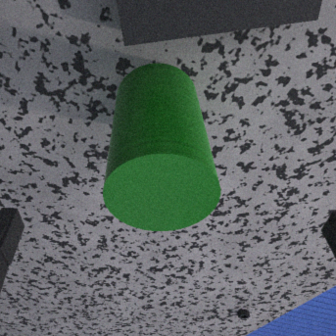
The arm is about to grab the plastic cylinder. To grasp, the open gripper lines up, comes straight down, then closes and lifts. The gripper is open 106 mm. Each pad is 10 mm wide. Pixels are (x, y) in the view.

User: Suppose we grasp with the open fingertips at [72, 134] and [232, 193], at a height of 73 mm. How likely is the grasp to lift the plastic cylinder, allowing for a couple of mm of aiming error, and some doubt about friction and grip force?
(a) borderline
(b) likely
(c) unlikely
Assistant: b
